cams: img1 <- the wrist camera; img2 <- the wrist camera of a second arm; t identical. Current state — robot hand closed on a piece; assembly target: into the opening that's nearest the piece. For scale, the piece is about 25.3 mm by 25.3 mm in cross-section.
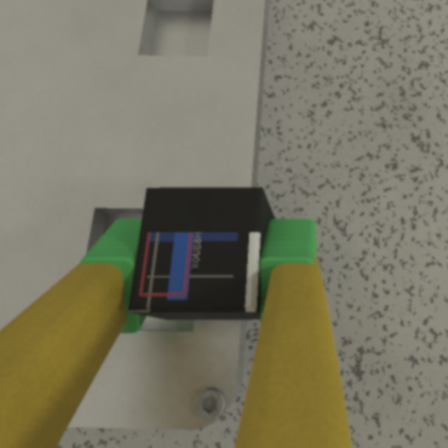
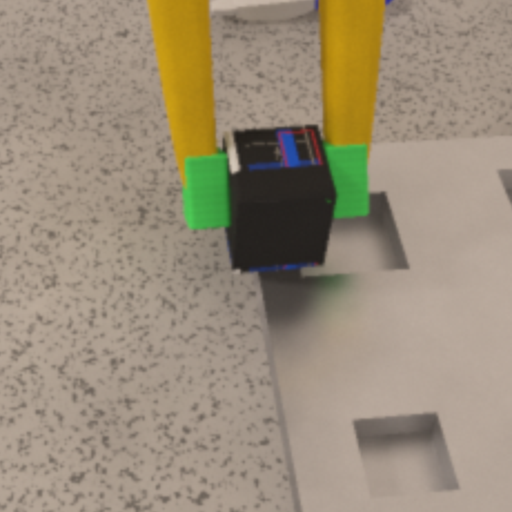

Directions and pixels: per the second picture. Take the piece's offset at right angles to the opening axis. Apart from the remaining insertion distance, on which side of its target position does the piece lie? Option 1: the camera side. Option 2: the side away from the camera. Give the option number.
1

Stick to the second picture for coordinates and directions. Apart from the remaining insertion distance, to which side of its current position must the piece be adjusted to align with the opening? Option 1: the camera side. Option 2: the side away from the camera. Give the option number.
2

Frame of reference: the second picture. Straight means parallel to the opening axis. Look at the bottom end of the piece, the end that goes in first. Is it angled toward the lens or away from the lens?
away

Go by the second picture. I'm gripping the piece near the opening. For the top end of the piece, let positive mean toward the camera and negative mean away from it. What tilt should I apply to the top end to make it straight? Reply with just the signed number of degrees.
-3.1

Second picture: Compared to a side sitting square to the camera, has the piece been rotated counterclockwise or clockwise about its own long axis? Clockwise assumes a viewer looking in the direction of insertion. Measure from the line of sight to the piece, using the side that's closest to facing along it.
Counterclockwise

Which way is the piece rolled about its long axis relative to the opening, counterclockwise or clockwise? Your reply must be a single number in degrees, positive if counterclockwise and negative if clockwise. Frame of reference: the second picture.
+1.2

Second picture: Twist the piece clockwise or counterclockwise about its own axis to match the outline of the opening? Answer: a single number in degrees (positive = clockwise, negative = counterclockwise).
+1.2

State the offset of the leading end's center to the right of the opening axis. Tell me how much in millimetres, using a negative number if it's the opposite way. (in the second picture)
-20.7

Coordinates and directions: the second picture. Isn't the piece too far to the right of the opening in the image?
No
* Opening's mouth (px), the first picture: (141, 267)
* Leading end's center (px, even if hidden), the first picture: (224, 267)
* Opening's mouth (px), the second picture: (345, 232)
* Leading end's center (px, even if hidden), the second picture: (270, 236)
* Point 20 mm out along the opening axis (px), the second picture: (354, 181)
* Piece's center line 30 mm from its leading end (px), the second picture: (279, 161)
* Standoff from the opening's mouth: 0.8 mm
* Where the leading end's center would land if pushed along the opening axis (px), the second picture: (270, 238)
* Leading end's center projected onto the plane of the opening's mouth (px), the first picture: (224, 267)

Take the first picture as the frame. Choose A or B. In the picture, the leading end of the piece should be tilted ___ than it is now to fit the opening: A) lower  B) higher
B

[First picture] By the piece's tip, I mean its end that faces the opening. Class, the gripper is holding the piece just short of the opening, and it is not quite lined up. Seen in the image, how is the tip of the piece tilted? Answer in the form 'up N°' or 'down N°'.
down 3.1°
